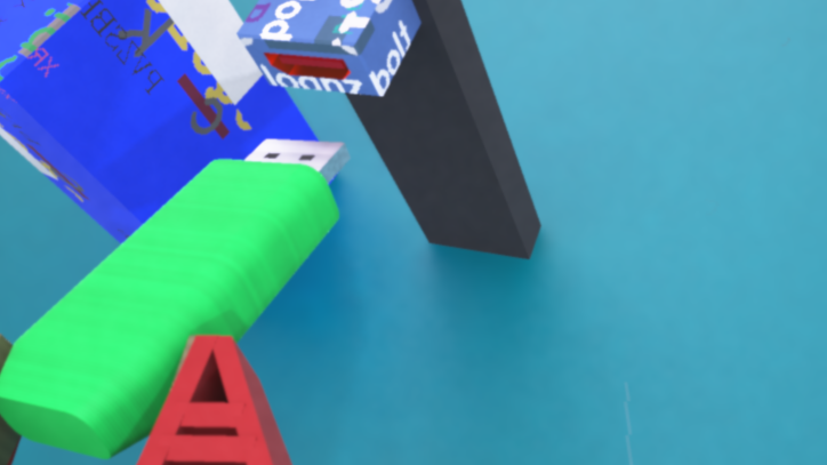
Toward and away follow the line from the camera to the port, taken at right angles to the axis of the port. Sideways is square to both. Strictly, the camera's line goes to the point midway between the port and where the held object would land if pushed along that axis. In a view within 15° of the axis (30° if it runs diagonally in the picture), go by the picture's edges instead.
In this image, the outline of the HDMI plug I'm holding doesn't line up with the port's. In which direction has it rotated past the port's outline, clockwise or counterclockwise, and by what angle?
Counterclockwise, 5°.

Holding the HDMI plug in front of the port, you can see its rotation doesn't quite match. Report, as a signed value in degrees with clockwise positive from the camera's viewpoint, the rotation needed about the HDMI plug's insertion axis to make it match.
+5 degrees

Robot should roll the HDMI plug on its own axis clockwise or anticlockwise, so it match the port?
clockwise

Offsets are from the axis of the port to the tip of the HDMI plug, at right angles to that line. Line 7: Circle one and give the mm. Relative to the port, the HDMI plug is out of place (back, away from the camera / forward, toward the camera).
Back, away from the camera, 1 mm

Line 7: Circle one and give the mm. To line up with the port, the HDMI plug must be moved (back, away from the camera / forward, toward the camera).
Forward, toward the camera, 1 mm

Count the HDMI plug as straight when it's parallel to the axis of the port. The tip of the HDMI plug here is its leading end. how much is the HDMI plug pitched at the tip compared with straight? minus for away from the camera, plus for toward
-12°

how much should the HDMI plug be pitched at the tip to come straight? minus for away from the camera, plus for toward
+12°

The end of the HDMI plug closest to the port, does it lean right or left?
It leans right.

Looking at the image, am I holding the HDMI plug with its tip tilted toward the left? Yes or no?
No

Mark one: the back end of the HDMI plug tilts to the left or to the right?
left

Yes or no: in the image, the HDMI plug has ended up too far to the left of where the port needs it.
No

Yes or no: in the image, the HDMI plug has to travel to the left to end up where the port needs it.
Yes

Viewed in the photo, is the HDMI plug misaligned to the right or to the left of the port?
Right
